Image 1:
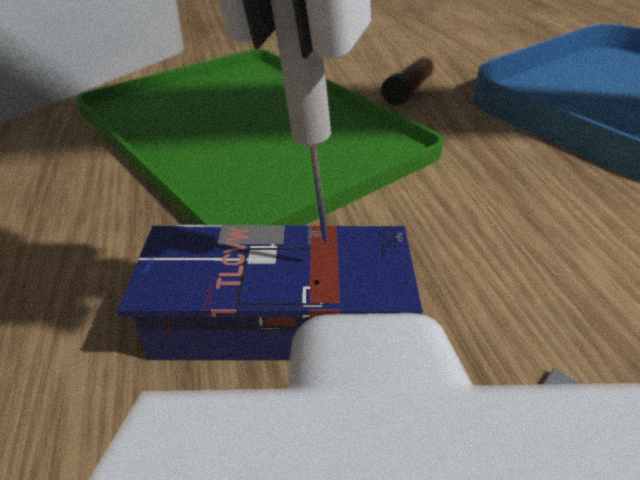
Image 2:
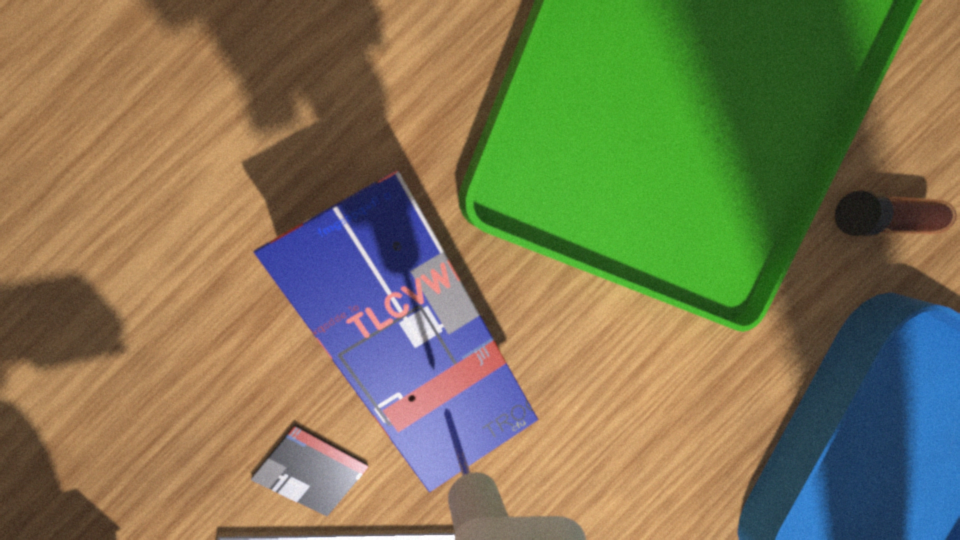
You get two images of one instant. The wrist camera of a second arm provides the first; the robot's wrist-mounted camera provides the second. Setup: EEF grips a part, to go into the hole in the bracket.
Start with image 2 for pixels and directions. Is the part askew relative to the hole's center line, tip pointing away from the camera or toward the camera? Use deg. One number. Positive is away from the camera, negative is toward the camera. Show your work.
Tip at (445, 408)
30 mm back along its center line: (463, 465)
If it were straight, that would be at (474, 472)
The difference has a component of 10.4 px toward the camera
At about 3.48 px/mm, that's 10.4 / 3.48 = 3.0 mm
Its tail end leans asin(3.0 / 30) = 6° that way, so its tip points away from the camera
=> 6
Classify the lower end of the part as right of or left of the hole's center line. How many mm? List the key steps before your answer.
Tip at (445, 408), hole at (411, 398)
Gap along the axis ≈ 10.0 mm
Pushed straight in, it lands at (438, 392)
Its miss has a component of 27.4 px right
Scale that way ≈ 3.28 px/mm
Offset = 27.4 / 3.28 = 8.4 mm
=> right, 8.4 mm
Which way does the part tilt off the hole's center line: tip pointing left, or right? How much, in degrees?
right, 3°
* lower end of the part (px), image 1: (325, 243)
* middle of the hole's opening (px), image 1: (316, 282)
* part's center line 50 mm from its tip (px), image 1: (307, 105)
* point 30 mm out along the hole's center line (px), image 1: (316, 208)
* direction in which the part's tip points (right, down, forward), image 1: [0.10, 0.75, 0.66]
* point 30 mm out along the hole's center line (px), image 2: (430, 456)
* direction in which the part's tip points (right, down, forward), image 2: [-0.21, -0.17, 0.96]
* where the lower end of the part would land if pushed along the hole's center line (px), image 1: (325, 266)
